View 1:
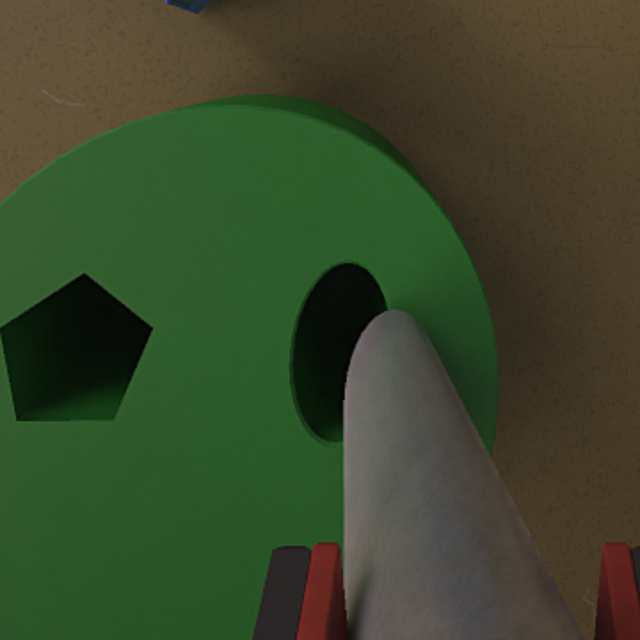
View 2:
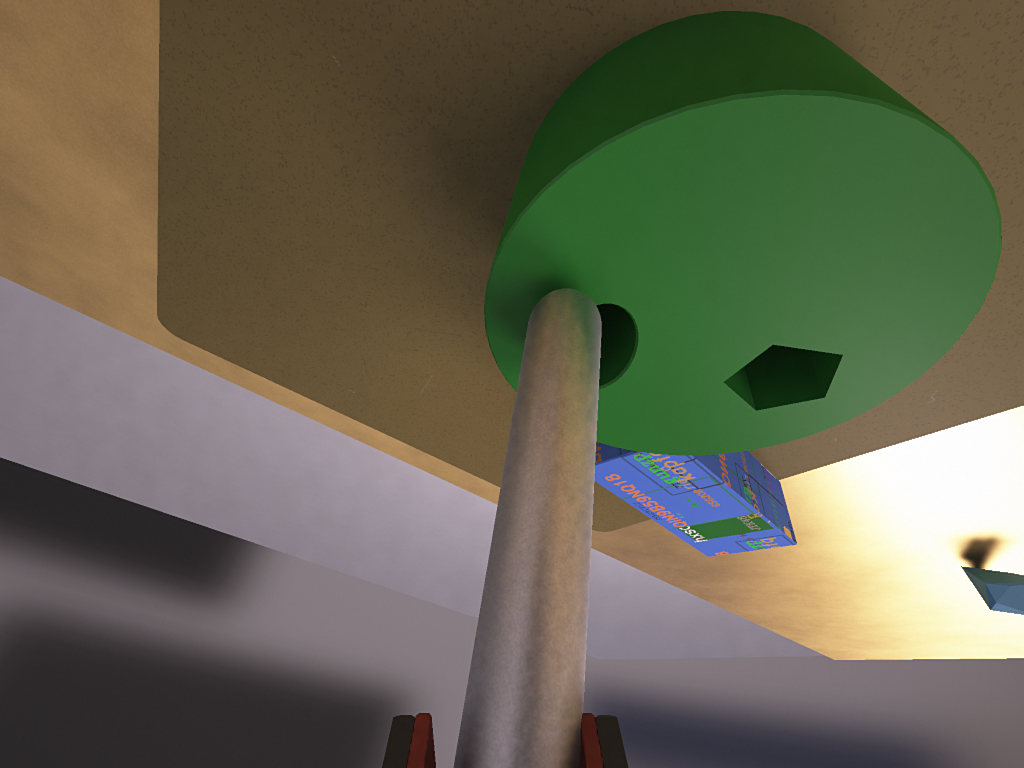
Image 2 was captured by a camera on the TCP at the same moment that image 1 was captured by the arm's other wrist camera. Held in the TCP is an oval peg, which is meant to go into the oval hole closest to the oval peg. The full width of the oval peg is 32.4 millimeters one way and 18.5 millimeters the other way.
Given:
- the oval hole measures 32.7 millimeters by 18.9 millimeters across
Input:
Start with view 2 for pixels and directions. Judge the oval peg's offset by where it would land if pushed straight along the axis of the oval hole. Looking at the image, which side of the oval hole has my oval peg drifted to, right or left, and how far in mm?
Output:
Left, 9 mm

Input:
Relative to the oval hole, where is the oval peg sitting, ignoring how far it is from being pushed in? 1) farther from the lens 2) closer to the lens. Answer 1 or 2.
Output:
2

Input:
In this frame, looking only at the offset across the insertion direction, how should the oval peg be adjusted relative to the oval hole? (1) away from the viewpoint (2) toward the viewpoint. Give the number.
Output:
1

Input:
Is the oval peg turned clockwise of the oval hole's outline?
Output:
No.

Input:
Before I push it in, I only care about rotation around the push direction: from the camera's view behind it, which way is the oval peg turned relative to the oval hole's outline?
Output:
Counterclockwise

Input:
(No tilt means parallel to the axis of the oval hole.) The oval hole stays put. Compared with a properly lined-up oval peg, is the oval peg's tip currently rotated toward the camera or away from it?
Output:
The tip is rotated 8° toward the camera.

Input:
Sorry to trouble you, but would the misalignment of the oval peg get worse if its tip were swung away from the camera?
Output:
No

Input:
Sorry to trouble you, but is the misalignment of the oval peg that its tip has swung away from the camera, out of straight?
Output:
No
